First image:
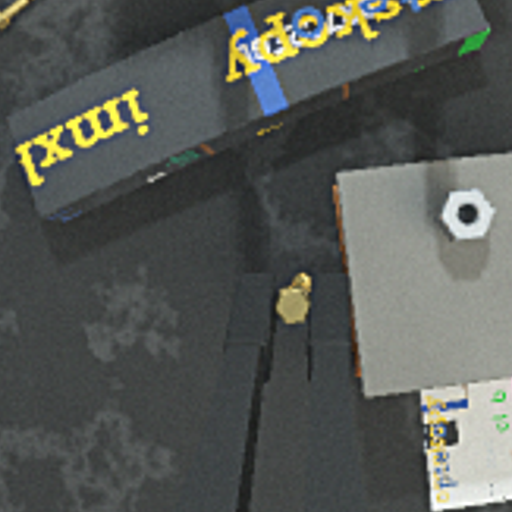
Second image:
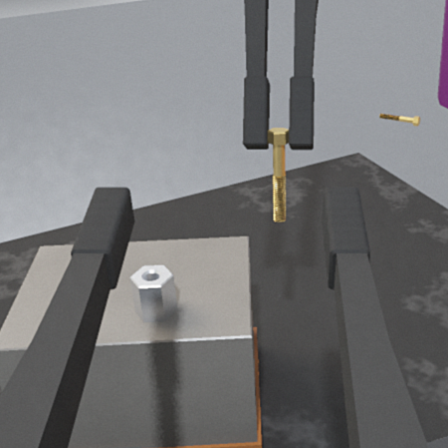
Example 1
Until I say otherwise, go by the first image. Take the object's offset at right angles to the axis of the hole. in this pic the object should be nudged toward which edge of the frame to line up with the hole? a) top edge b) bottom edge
a
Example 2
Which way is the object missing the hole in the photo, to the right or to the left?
It's missing it to the left.
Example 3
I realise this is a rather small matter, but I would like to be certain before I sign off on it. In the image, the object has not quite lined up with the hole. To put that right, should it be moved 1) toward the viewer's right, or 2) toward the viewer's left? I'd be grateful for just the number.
1
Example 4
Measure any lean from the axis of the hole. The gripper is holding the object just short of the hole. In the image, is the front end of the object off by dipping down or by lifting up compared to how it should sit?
up
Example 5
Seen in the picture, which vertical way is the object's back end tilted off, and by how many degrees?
Down, 7°
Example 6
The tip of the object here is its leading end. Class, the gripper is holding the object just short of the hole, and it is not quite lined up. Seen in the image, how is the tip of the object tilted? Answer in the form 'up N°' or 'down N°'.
up 7°
